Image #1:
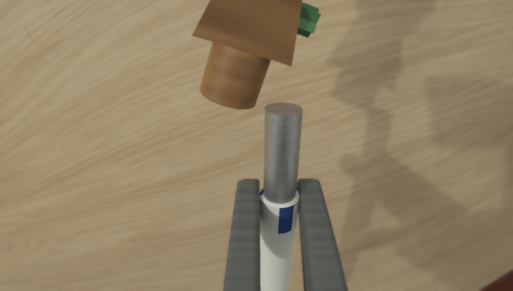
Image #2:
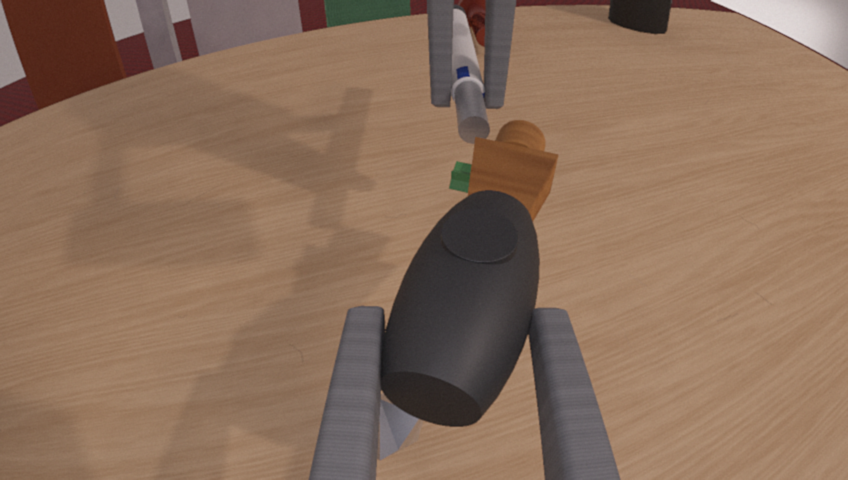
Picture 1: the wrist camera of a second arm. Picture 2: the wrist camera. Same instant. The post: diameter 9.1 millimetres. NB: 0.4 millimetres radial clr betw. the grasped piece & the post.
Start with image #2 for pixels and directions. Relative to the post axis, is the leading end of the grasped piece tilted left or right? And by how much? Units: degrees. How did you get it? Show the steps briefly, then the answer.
Leading end at (521, 141)
50 mm back along its center line: (480, 262)
If it were straight, that would be at (557, 269)
The difference has a component of 74.3 px left
At about 4.89 px/mm, that's 74.3 / 4.89 = 15.2 mm
Its tail end leans asin(15.2 / 50) = 18° that way, so its leading end points right
So: 18° right
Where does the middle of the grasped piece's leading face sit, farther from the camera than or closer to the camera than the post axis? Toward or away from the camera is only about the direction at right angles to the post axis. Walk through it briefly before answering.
Image #2: leading end at (521, 141), post at (474, 130)
Image #1: leading end at (227, 97), post at (283, 108)
Let g be the gap along the axis, d the offset away from image #2's camera, and s the offset to the right in image #2
s ≈ 12.5 mm
In image #2 it looks 5.0 mm out along the axis: 0.5 g + 0.86 d - 0.08 s = 5.0
In image #1 it looks 2.2 mm out along the axis: 0.94 g + 0.31 d - 0.13 s = 2.2
Solving: g = 2.2 mm, d = 5.7 mm
So: farther
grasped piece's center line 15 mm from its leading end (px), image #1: (246, 38)
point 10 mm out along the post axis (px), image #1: (285, 67)
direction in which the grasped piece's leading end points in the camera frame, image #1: [-0.31, 0.85, 0.42]
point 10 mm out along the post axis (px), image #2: (477, 148)
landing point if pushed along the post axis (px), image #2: (520, 137)
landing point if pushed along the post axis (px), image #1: (227, 106)
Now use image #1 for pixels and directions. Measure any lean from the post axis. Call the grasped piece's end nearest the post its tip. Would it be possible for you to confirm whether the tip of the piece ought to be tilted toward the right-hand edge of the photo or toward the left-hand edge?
It ought to be tilted toward the right-hand edge.
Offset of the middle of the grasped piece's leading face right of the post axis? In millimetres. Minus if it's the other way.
-13.6
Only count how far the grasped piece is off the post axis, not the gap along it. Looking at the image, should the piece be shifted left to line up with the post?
No
